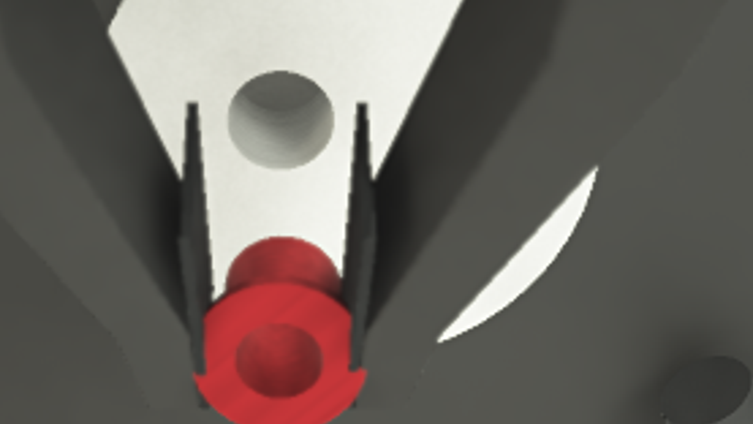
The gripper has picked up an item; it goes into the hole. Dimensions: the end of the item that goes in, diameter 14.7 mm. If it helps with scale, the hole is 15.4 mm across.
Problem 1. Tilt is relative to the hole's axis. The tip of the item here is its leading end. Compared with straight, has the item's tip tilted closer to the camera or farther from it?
Farther from the camera.

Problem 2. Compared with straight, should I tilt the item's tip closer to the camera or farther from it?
Closer to the camera.

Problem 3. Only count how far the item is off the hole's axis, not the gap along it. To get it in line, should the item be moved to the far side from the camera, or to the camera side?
To the camera side, 11.2 mm.

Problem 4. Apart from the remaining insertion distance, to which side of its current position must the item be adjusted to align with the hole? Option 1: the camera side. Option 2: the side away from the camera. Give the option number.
1

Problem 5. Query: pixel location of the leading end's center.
(283, 288)

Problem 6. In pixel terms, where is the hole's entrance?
(280, 121)

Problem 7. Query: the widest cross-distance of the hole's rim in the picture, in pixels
108

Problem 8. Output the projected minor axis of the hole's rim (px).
98

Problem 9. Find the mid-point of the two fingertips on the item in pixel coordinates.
(277, 346)

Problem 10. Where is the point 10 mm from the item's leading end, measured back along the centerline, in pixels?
(281, 328)

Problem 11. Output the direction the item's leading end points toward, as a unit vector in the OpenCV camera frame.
[0.03, -0.55, 0.83]

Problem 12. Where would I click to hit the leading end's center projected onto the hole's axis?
(281, 208)

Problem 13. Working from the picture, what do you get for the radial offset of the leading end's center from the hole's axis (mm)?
11.2
